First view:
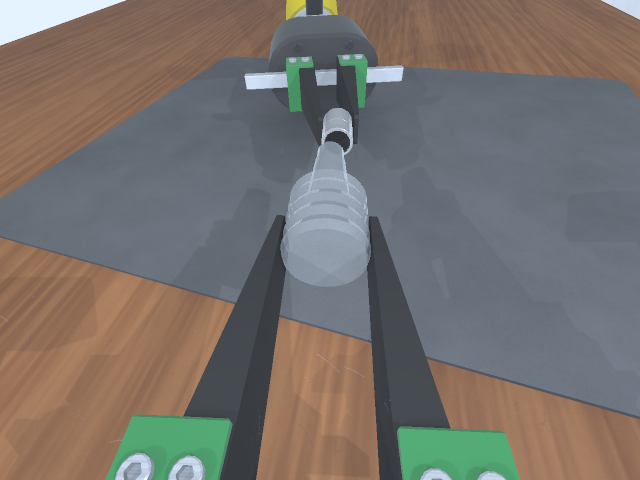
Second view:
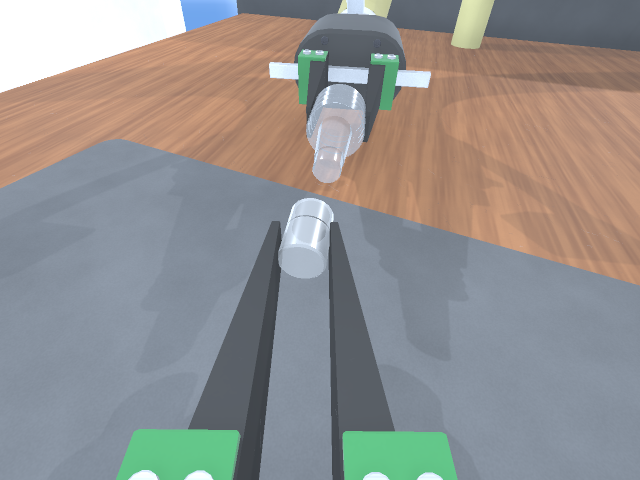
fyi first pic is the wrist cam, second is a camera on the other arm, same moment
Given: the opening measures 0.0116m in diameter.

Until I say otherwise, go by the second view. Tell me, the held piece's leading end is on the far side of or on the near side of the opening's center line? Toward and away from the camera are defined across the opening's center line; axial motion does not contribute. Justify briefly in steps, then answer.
The second view: leading end at (326,171), opening at (312,214)
The first view: leading end at (330,153), opening at (337,143)
Let g be the gap along the axis, d the offset away from the second view's camera, and s the offset to the right in the second view
s ≈ 1.6 mm
In the second view it looks 17.8 mm out along the axis: 0.64 g - 0.77 d + 0.01 s = 17.8
In the first view it looks 4.1 mm out along the axis: 0.47 g + 0.87 d + 0.15 s = 4.1
Solving: g = 20.1 mm, d = -6.4 mm
Final answer: Near side
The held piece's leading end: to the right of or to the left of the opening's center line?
Right
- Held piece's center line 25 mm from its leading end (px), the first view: (328,186)
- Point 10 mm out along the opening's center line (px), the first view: (336,153)
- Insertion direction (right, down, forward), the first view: [0.05, -0.70, 0.71]
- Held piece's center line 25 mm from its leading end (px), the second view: (333,141)
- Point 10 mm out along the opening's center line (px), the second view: (316,198)
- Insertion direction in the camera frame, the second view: [-0.13, 0.68, -0.73]
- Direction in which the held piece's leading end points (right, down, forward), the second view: [-0.13, 0.68, -0.72]
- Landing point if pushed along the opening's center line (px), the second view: (320,201)
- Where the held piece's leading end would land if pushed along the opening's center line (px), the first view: (331,131)
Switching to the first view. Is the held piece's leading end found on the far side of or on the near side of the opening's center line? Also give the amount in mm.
6.0 mm to the near side
